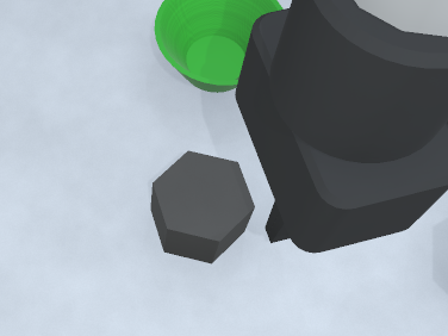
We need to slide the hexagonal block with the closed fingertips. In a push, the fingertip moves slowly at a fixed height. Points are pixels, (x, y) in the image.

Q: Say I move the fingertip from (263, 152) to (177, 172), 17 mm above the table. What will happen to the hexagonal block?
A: It slides, and turns counterclockwise by about 20° (seen from above).
